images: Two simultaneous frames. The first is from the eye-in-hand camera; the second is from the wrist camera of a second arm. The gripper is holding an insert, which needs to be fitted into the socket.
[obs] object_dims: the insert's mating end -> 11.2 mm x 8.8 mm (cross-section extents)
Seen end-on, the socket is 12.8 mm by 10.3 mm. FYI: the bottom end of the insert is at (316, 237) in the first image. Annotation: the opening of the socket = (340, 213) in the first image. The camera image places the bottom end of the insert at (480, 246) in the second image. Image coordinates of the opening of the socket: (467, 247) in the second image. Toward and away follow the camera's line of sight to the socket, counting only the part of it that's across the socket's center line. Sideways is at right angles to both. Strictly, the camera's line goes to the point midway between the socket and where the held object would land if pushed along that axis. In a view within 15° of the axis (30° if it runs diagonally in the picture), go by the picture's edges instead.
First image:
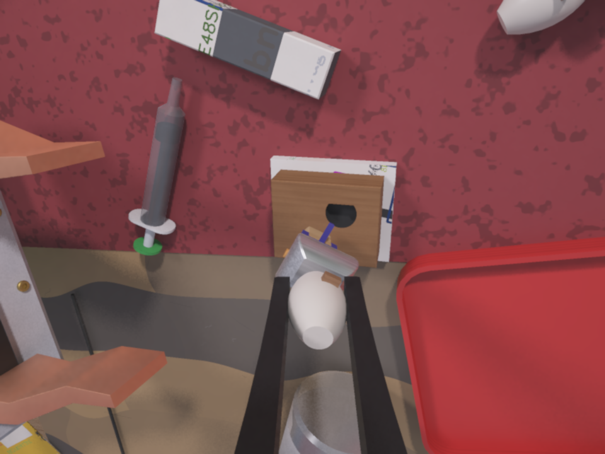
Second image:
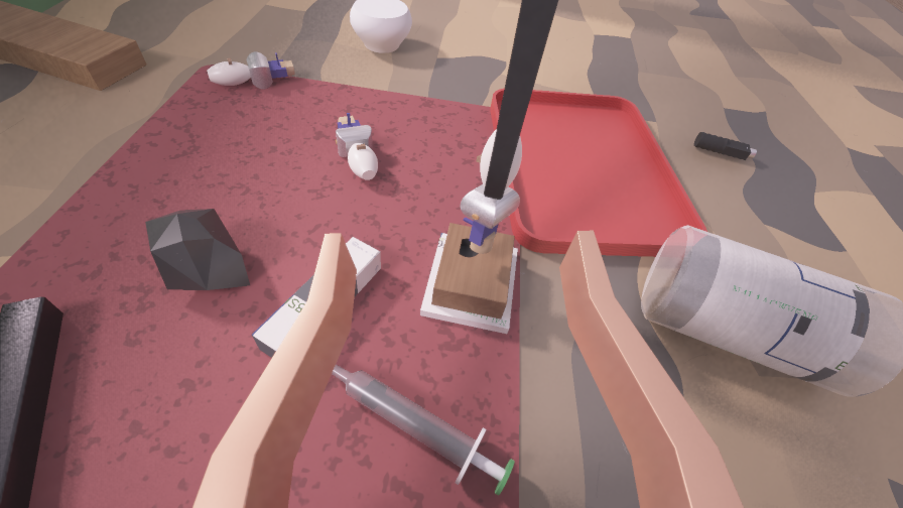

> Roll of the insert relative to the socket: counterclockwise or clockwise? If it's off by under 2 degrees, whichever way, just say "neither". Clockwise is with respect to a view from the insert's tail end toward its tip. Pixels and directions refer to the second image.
clockwise
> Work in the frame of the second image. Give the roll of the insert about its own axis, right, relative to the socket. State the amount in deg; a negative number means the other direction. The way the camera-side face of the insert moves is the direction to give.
-27.8
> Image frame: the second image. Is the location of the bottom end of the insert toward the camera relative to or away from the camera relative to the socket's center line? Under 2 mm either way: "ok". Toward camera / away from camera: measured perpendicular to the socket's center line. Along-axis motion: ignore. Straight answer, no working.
toward
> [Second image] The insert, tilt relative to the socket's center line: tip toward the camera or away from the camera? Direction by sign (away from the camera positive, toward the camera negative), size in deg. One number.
-12.6
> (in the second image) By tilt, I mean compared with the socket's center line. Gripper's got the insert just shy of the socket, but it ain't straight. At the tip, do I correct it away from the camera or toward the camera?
Away
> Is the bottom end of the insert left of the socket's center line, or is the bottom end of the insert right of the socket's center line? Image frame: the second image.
right
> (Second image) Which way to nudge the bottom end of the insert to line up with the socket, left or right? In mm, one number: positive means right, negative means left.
-6.0
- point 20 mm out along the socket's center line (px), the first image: (332, 234)
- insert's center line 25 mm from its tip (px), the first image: (316, 270)
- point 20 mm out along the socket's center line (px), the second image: (473, 221)
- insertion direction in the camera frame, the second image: [-0.10, 0.63, 0.77]
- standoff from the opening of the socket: 11.5 mm
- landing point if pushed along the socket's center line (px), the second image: (476, 261)
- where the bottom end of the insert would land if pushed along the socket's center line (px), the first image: (321, 225)
